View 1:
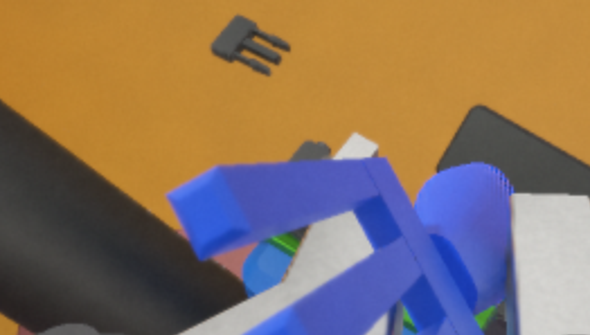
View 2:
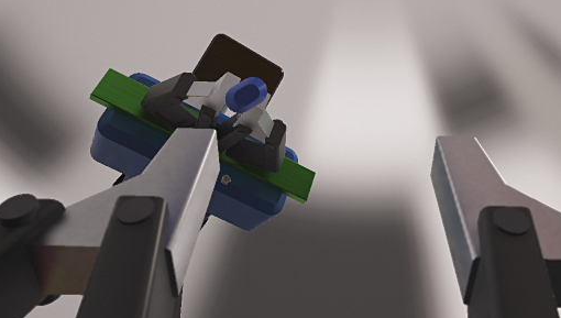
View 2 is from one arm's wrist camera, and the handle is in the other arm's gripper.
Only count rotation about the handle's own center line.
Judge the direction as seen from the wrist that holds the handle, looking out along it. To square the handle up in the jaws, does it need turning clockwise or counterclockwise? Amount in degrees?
Clockwise, 31°
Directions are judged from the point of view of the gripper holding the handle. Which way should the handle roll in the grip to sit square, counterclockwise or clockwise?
Clockwise
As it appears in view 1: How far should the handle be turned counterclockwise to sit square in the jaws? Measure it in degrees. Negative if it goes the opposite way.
-31
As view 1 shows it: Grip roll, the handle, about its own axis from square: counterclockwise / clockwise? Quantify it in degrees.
Counterclockwise, 31°
